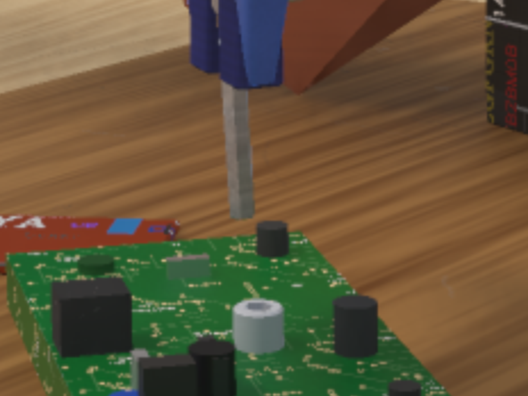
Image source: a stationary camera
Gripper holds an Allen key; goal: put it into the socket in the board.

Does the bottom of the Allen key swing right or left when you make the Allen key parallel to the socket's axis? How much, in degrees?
left, 2°
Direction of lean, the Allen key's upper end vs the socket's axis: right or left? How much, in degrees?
left, 2°
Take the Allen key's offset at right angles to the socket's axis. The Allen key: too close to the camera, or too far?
Too far
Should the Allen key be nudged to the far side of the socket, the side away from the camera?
No
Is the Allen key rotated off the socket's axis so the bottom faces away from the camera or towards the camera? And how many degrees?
away, 5°
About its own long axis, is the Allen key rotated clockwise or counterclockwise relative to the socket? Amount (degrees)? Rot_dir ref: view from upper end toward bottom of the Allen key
Hard to tell from this view: somewhere between 21° clockwise and 19° counterclockwise. I'd look again from closer, or from another side.
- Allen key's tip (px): (242,216)
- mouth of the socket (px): (258,306)
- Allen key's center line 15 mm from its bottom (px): (236,121)
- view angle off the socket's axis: 72°
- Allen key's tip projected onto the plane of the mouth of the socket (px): (244,289)
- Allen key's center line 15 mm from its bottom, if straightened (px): (240,119)
